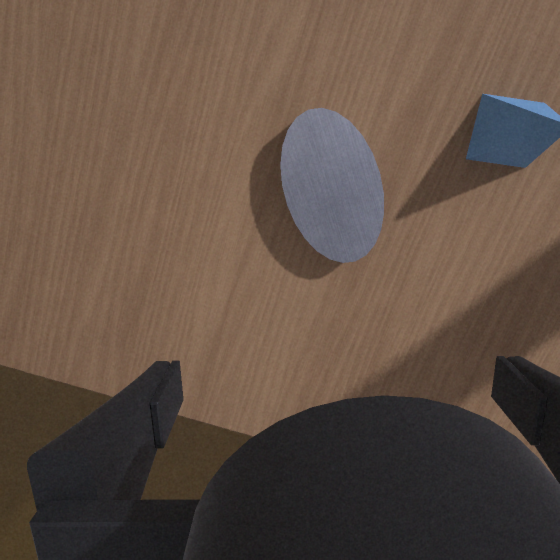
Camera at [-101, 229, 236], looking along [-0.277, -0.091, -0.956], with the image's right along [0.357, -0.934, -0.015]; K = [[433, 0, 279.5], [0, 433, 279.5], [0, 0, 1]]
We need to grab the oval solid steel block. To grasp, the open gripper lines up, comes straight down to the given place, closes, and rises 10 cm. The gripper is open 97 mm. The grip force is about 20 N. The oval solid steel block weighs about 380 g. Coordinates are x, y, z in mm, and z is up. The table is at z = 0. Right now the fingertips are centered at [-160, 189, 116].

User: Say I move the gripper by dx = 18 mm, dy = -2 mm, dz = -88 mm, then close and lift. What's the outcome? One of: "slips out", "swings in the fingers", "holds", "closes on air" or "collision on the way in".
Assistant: closes on air

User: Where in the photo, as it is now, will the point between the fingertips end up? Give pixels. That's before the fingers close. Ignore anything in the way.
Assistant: [335, 258]

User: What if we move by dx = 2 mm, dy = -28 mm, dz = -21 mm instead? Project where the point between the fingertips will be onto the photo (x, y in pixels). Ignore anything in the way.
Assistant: [403, 368]
